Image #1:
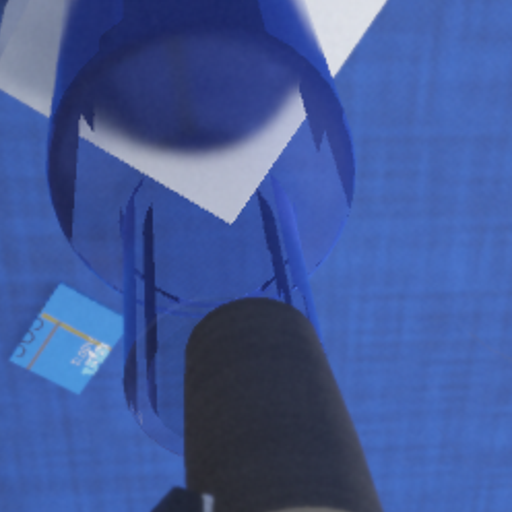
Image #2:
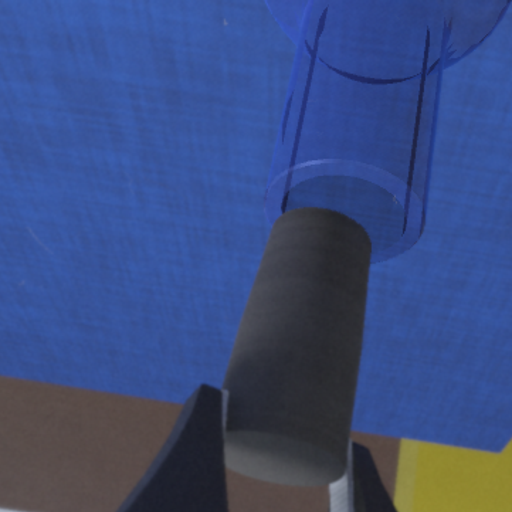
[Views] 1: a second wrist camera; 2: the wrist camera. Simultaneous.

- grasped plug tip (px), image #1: [253, 356]
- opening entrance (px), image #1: [227, 385]
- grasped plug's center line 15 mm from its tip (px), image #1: [266, 427]
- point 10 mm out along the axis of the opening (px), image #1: [233, 430]
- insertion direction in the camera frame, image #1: [-0.13, -0.68, 0.72]
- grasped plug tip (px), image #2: [321, 241]
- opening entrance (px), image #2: [343, 218]
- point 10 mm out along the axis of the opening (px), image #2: [335, 268]
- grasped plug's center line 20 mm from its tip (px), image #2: [300, 339]
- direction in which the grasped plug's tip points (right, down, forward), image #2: [0.18, -0.90, 0.39]
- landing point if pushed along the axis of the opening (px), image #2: [322, 234]
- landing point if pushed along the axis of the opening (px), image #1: [252, 350]
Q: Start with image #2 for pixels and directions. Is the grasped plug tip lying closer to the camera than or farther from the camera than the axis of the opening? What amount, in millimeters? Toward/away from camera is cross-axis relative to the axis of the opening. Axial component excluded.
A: 5.4 mm farther
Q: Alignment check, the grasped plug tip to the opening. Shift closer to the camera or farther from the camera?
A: closer
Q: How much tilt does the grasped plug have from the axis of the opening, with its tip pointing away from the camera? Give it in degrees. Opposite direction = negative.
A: 1
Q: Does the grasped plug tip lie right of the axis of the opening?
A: no
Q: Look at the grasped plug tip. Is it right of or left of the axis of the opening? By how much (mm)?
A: 3.1 mm left
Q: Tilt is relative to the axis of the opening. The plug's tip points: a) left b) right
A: b
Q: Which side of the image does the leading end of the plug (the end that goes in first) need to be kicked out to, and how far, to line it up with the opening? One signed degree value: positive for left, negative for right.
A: 2°
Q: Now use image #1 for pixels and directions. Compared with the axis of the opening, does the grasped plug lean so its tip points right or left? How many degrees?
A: 1° left
